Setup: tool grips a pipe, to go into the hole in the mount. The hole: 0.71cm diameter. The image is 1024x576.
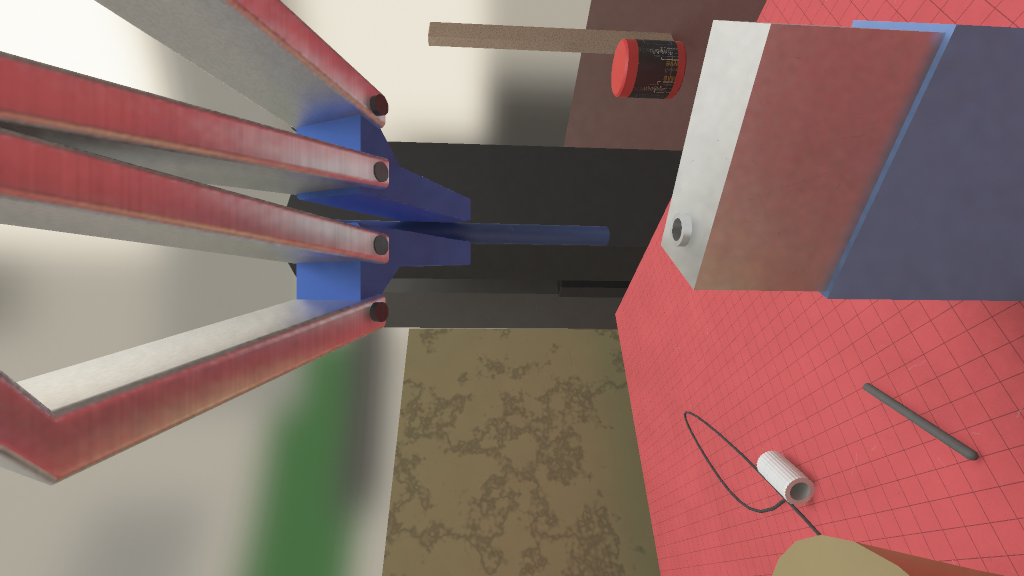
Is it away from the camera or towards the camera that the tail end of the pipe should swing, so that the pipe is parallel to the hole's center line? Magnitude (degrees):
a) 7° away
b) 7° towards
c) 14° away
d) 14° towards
a
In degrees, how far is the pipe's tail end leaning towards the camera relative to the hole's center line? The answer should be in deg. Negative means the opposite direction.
7
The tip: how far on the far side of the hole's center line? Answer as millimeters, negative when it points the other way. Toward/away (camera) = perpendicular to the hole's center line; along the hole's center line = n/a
16.5
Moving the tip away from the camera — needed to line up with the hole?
No
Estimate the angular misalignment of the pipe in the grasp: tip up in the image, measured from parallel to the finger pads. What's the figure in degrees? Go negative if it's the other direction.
0
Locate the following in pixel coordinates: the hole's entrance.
[676, 229]
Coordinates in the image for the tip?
[605, 236]
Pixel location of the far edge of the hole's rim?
[672, 229]
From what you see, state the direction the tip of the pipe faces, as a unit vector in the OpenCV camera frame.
[0.98, 0.00, 0.18]
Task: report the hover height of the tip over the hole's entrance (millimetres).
17.8
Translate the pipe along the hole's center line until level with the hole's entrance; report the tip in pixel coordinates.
[656, 236]
